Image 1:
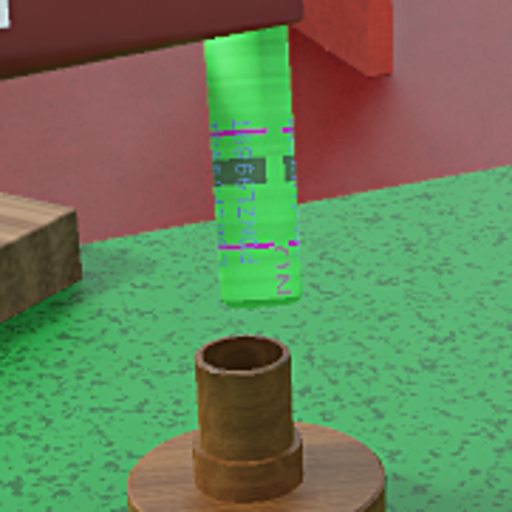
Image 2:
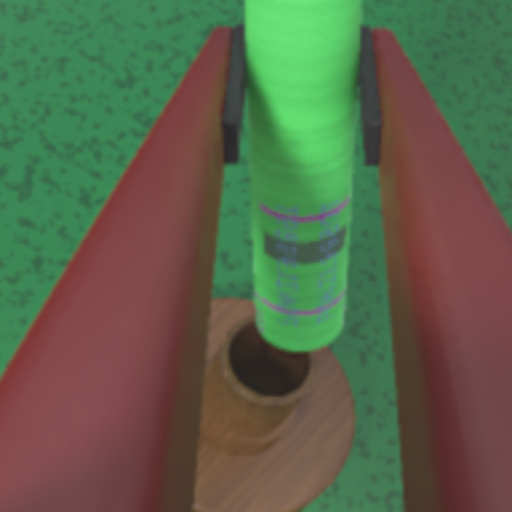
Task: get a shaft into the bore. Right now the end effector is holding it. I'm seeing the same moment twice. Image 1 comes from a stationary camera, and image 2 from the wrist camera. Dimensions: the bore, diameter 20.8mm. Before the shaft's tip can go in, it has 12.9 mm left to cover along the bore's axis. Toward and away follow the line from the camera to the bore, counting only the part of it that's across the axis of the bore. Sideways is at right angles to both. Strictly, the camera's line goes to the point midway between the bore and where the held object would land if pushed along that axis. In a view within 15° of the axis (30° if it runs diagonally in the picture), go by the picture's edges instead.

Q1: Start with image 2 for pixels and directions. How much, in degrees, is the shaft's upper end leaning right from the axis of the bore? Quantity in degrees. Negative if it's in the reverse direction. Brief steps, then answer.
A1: Tip at [300, 322]
50 mm back along its center line: [301, 157]
If it were straight, that would be at [371, 207]
The difference has a component of 87.2 px left
At about 5.15 px/mm, that's 87.2 / 5.15 = 16.9 mm
Its upper end leans asin(16.9 / 50) = 20° that way, so its tip points right
Final answer: -20
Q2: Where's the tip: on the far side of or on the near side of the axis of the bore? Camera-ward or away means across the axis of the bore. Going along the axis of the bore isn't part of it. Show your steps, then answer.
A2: Image 2: tip at [300, 322], bore at [269, 358]
Image 1: tip at [262, 305], bore at [242, 353]
Let g be the gap along the axis, d the offset away from image 2's camera, and s the offset to the right in image 2
s ≈ 1.6 mm
In image 2 it looks 10.9 mm out along the axis: 0.47 g + 0.88 d - 0.01 s = 10.9
In image 1 it looks 11.7 mm out along the axis: 0.91 g + 0.11 d - 0.4 s = 11.7
Solving: g = 12.9 mm, d = 5.5 mm
Final answer: far side
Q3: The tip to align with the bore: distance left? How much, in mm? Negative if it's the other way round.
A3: 1.6
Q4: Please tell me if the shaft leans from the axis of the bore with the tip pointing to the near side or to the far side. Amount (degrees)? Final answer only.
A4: 5 degrees to the near side
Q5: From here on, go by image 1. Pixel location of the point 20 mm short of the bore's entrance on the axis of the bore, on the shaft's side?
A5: [238, 280]
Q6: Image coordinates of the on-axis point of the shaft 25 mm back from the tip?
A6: [256, 205]
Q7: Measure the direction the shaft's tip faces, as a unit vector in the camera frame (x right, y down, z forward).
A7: [0.06, 0.99, 0.15]
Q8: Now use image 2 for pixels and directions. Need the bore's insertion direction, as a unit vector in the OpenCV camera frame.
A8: [-0.29, 0.67, 0.68]
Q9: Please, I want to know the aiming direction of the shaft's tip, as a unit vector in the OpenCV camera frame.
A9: [-0.02, 0.85, 0.53]
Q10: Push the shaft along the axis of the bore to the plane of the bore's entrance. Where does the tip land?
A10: [285, 345]
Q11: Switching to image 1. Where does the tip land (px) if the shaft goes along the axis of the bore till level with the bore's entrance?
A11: [264, 352]
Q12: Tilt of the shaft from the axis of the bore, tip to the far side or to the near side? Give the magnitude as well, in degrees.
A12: 20 degrees to the near side
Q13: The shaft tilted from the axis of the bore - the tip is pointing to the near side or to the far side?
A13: near side
